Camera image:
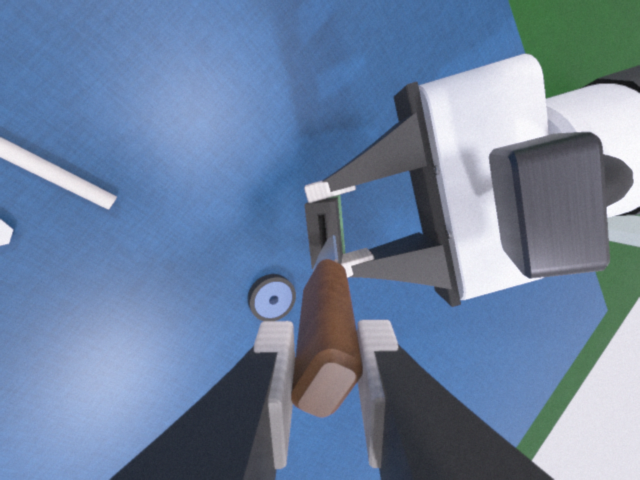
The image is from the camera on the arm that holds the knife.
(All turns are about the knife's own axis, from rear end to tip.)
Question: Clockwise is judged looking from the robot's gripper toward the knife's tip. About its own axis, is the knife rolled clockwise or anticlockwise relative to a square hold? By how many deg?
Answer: Clockwise, 29°
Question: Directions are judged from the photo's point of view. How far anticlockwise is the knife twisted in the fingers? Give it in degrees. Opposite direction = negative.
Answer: -29
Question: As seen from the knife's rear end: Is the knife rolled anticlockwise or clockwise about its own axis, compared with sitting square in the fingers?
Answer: Clockwise
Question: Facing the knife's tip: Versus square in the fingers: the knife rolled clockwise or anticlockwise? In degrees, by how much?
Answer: Anticlockwise, 29°
